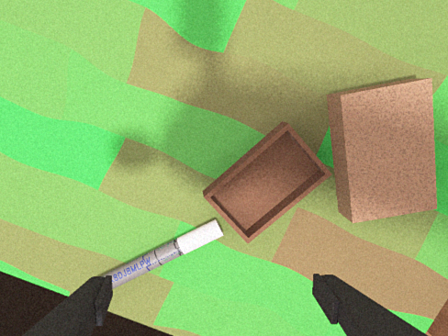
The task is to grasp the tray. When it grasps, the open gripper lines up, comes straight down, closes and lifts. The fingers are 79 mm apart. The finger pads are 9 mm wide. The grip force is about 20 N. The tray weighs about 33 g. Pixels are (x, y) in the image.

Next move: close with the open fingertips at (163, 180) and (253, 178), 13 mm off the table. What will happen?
It's held firmly, and lifts cleanly.
